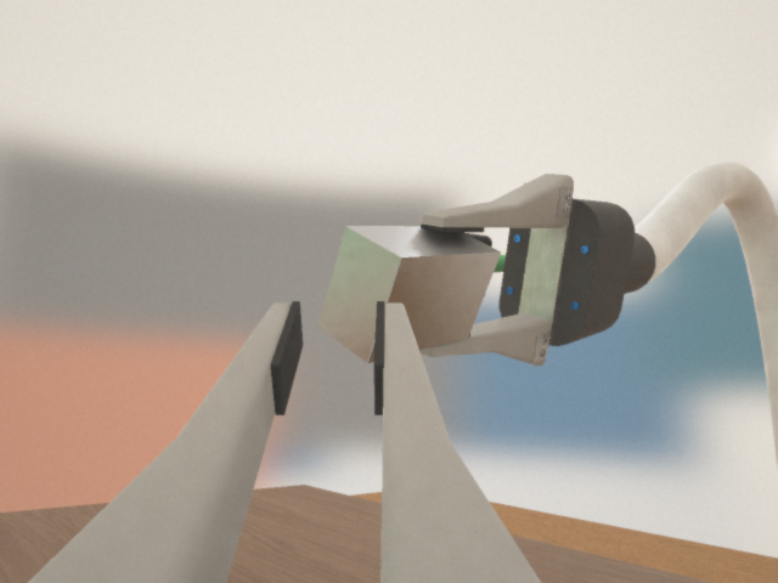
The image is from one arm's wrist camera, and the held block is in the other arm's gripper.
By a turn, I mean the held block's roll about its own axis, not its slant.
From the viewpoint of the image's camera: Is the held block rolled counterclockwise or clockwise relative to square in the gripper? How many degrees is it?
14° clockwise

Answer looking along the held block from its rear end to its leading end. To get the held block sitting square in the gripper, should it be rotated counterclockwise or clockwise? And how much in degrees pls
14° clockwise

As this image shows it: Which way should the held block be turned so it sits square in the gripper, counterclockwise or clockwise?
Counterclockwise
